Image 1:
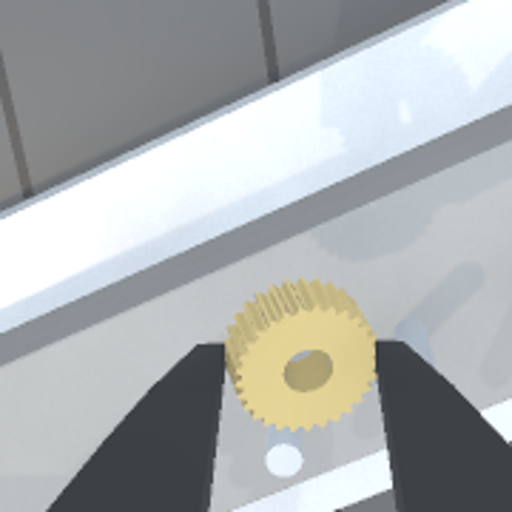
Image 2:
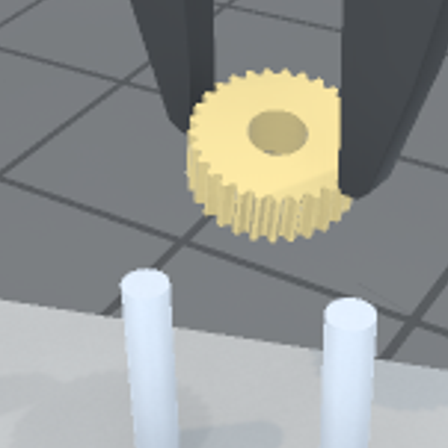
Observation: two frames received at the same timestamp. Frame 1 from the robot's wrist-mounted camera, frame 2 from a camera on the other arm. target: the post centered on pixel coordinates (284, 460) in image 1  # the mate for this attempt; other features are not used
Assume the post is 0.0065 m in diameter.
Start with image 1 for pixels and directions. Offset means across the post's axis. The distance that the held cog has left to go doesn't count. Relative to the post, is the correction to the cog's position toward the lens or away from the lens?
Away from the lens
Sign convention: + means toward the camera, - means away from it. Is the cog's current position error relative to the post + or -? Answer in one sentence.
The error is +.
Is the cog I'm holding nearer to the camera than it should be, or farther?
It's nearer than it should be.
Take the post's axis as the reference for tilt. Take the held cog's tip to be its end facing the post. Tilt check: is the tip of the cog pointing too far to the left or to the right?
left
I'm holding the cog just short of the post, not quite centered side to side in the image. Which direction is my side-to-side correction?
Leftward.
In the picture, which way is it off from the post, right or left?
right
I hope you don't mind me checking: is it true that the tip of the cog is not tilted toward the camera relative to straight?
No
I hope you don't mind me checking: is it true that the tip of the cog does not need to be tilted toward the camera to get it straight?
Yes
